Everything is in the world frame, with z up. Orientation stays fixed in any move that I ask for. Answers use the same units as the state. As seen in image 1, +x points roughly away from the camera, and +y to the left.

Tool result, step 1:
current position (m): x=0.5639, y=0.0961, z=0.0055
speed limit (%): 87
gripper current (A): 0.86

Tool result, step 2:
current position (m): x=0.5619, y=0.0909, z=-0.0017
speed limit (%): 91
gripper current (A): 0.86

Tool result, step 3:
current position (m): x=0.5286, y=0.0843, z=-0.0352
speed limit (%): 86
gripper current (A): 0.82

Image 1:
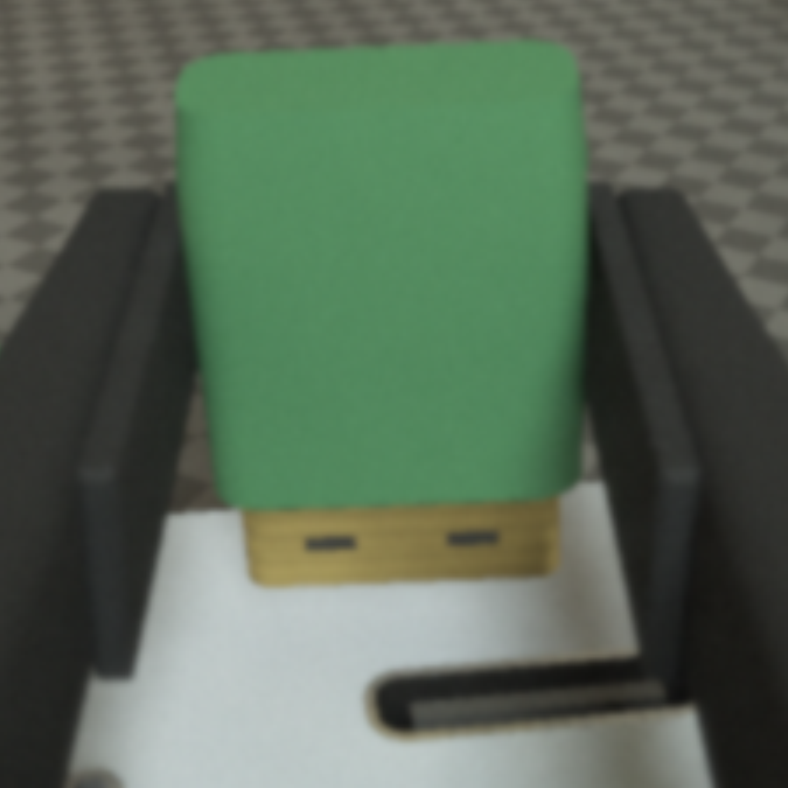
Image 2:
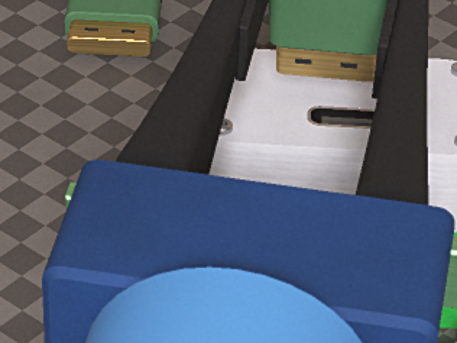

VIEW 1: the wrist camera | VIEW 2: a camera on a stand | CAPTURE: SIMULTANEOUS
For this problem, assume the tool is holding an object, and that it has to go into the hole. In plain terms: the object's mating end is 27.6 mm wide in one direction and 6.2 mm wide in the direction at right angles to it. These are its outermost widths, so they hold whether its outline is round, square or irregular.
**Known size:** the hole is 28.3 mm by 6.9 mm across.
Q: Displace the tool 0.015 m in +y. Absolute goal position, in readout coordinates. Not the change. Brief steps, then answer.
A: Now at x=0.5286, y=0.0843, z=-0.0352
Move by x=0.0000, y=0.0150, z=0.0000
x: 0.5286 + 0.0000 = 0.5286
y: 0.0843 + 0.0150 = 0.0993
z: -0.0352 + 0.0000 = -0.0352
Final answer: x=0.5286, y=0.0993, z=-0.0352
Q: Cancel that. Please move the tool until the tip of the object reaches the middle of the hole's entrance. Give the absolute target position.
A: x=0.5207, y=0.0728, z=-0.0430
